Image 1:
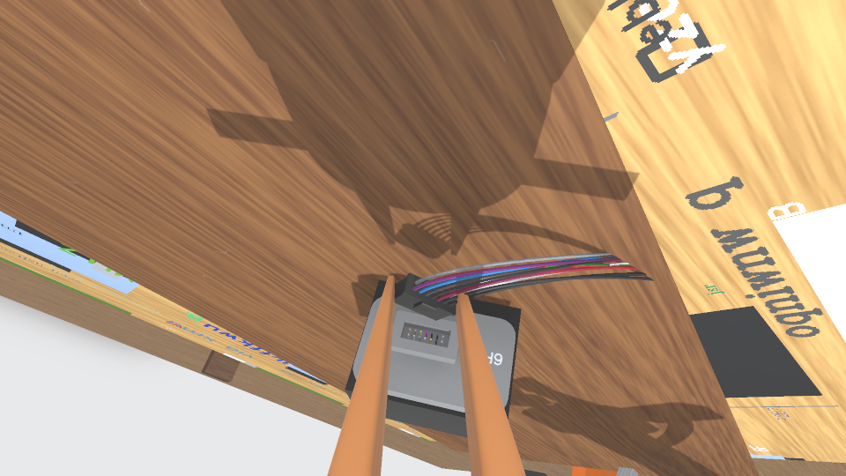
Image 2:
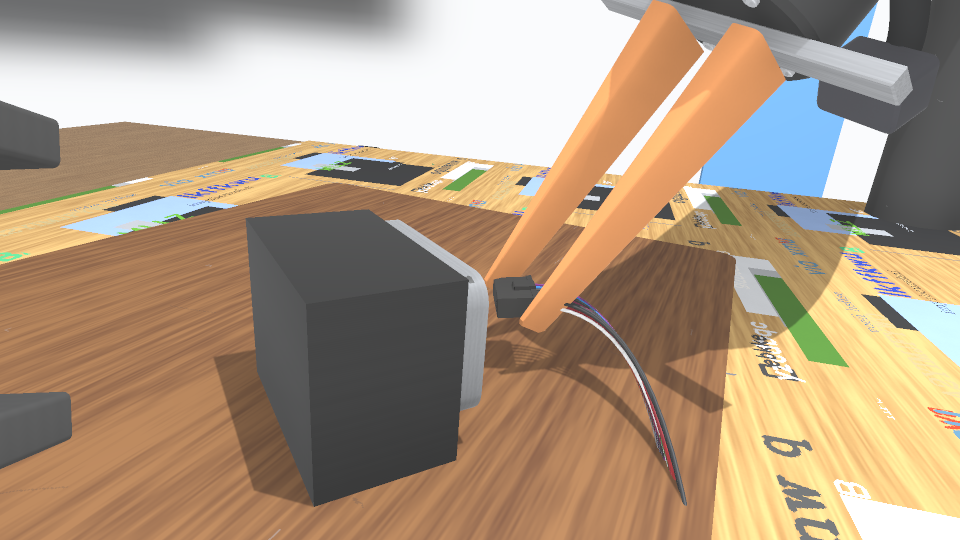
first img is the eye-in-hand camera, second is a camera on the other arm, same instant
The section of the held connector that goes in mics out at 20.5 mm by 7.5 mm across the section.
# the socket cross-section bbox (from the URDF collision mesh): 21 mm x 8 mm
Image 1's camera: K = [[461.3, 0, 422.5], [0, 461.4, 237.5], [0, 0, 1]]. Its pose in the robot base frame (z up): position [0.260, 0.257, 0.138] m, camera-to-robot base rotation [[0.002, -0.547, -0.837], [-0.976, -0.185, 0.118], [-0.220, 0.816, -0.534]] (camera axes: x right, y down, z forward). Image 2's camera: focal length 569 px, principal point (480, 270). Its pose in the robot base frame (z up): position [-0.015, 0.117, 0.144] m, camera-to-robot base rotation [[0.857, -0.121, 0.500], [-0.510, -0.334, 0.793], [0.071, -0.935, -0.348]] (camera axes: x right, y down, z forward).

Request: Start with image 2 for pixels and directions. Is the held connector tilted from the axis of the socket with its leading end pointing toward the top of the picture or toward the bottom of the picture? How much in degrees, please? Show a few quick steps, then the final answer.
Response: Leading end at (495, 297)
10 mm back along its center line: (521, 296)
If it were straight, that would be at (517, 293)
The difference has a component of 3.7 px toward the bottom of the picture
At about 2.68 px/mm, that's 3.7 / 2.68 = 1.4 mm
Its back end leans asin(1.4 / 10) = 8° that way, so its leading end points toward the top of the picture
So: Up, 8°
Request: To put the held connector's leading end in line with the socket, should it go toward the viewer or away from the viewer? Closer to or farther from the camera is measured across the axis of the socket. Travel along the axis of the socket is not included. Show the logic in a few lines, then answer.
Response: Image 2: leading end at (495, 297), socket at (439, 307)
Image 1: leading end at (416, 302), socket at (425, 334)
Let g be the gap along the axis, d the offset away from image 2's camera, and s the offset downward in image 2
s ≈ -0.2 mm
In image 2 it looks 20.9 mm out along the axis: 0.9 g - 0.43 d = 20.9
In image 1 it looks -4.1 mm across the axis (right is positive): -0.78 d + 0.62 s = -4.1
Solving: g = 25.7 mm, d = 5.1 mm
So: Toward
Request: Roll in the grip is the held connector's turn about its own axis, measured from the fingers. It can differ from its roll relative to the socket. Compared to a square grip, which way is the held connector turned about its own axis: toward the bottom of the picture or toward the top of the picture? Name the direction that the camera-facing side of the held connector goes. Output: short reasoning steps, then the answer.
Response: Across its leading end, its midline runs from (495, 287) to (495, 306)
Square in the fingers, that would run from (495, 289) to (494, 304)
So it's rolled about 17° toward the top of the picture
So: Up
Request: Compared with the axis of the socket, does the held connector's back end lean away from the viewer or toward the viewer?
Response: Toward
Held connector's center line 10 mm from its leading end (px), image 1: (427, 296)
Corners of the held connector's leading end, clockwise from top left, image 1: (395, 283), (440, 303), (435, 320), (390, 301)
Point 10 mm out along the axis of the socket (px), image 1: (426, 325)
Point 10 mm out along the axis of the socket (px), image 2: (464, 302)
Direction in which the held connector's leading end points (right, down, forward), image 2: [-1.00, 0.03, -0.04]
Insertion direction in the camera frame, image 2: [-0.86, 0.12, -0.50]
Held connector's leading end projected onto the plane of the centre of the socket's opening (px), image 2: (432, 307)
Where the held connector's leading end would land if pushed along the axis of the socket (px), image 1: (416, 327)
